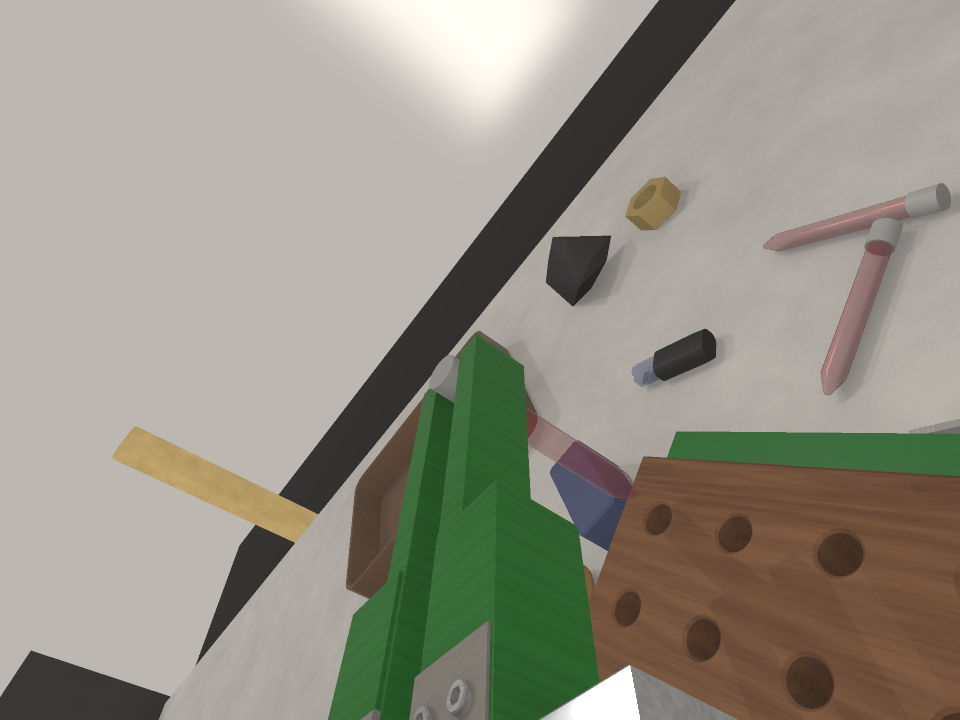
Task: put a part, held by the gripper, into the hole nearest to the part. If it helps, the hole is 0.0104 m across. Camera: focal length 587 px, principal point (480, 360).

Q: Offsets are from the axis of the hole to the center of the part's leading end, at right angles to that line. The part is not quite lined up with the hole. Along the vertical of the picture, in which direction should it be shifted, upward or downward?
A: Downward
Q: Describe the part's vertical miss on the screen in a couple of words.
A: Too far up
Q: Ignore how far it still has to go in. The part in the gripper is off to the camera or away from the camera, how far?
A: Away from the camera, 3.9 mm.
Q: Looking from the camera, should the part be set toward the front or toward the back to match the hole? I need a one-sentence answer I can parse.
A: It should be set toward the front.
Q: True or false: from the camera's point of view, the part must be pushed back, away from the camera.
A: False
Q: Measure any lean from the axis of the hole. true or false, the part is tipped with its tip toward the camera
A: false
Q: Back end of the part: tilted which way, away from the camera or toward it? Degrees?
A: Toward the camera, 3°
